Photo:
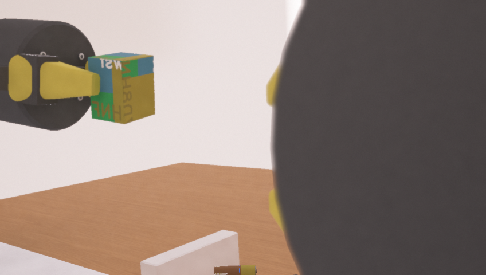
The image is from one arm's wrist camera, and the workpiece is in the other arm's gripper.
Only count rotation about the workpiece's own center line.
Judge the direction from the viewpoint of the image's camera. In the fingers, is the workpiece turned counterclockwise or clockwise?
Counterclockwise
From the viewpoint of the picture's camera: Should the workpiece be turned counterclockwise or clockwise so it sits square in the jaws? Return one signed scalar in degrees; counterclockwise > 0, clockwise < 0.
-8
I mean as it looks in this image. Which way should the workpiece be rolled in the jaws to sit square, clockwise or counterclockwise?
Clockwise
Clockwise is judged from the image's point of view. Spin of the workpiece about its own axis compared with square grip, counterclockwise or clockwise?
Counterclockwise
